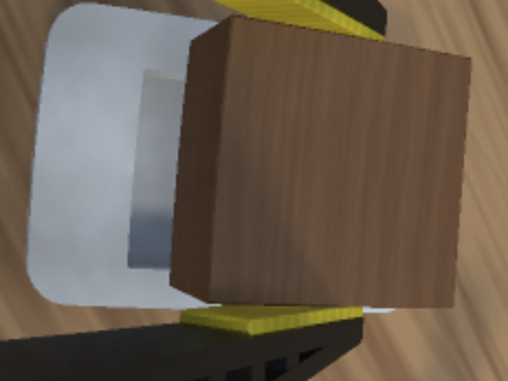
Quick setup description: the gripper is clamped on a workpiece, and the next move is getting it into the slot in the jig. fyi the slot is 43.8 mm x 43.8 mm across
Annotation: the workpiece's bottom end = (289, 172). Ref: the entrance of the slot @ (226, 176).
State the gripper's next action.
It's lined up and straight, so push it straight in.
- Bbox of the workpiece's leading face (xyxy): [168, 41, 400, 292]
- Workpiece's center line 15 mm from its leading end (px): (319, 171)
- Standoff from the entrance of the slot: 4.17 cm
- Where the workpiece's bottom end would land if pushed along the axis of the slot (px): (226, 176)
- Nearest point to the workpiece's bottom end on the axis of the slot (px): (289, 173)
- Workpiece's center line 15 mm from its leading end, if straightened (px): (319, 171)
